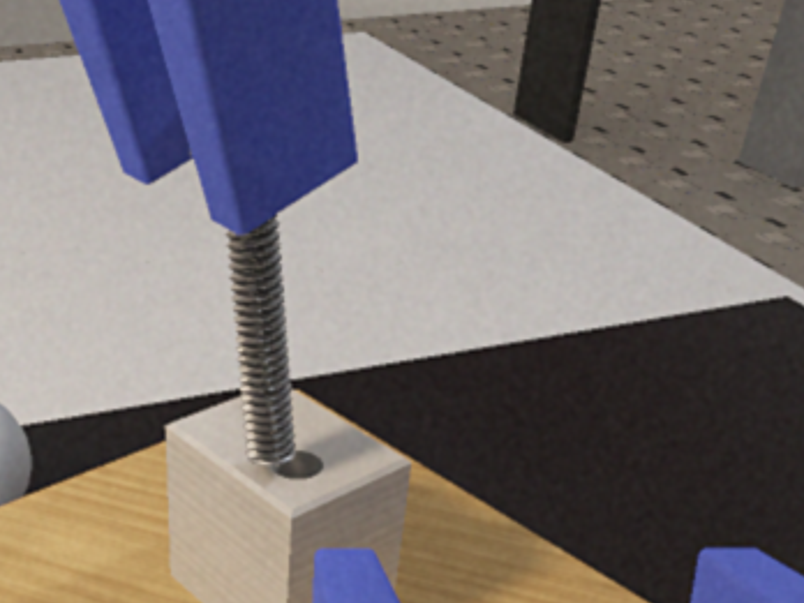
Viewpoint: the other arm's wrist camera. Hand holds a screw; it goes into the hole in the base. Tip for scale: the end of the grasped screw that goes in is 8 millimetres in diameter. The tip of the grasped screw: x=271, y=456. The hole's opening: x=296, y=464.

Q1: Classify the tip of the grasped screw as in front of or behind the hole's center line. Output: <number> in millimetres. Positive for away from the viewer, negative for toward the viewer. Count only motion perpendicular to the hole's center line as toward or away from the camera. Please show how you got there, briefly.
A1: Tip at x=271, y=456, hole at x=296, y=464
Gap along the axis ≈ 3.3 mm
Pushed straight in, it lands at x=270, y=473
Its miss has a component of 10.0 px toward the viewer
Scale that way ≈ 3.47 px/mm
Offset = 10.0 / 3.47 = 2.9 mm
Final answer: -2.9
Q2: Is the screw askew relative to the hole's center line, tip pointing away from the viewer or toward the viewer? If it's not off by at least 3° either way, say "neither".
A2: Toward
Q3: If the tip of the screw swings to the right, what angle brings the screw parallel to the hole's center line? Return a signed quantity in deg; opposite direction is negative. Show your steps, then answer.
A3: Tip at x=271, y=456
30 mm back along its center line: x=255, y=267
If it were straight, that would be at x=277, y=276
The difference has a component of 23.4 px to the left
At about 7.05 px/mm, that's 23.4 / 7.05 = 3.3 mm
Its tail end leans asin(3.3 / 30) = 6° that way, so its tip points to the right
Final answer: -6
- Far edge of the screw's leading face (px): x=272, y=446
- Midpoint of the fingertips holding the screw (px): x=234, y=166
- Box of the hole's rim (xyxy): [270, 450, 323, 479]
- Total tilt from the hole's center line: 10°
